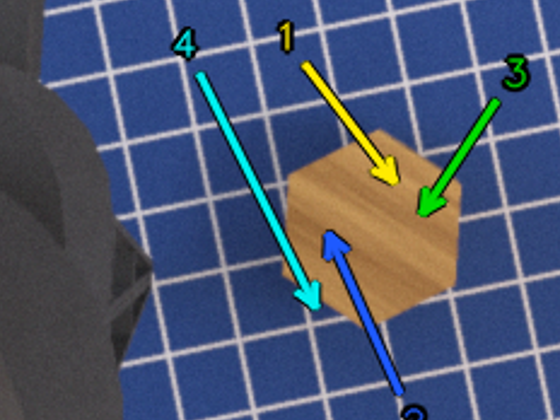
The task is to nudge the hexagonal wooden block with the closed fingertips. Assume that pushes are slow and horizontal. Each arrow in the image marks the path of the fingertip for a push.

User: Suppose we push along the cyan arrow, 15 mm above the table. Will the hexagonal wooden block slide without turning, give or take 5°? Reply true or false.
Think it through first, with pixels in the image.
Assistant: The push goes from (200, 75) to (315, 305).
In the image, it goes mostly down.
The center of mass is at (373, 224).
The push's line passes left of the center of mass.
Pushing down, left of the center of mass, turns it counterclockwise.
Answer: false
